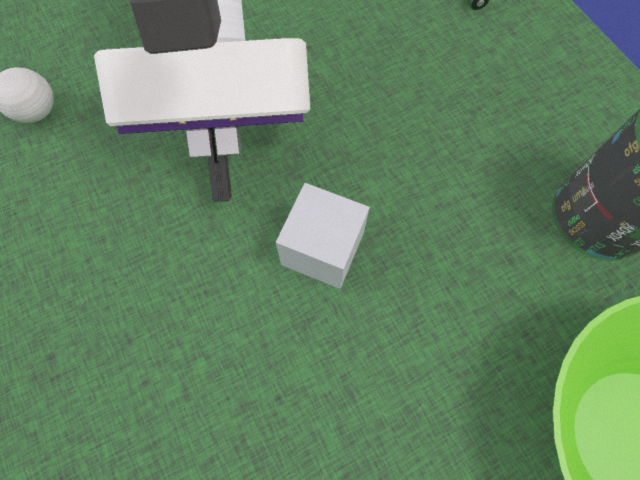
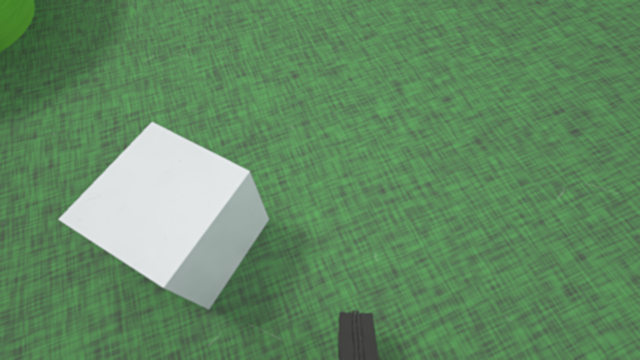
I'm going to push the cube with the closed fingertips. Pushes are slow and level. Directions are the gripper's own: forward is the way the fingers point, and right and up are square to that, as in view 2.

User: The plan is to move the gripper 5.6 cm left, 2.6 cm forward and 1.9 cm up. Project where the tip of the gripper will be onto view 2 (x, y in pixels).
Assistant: (222, 239)

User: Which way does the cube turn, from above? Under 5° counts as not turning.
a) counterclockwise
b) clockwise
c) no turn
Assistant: c
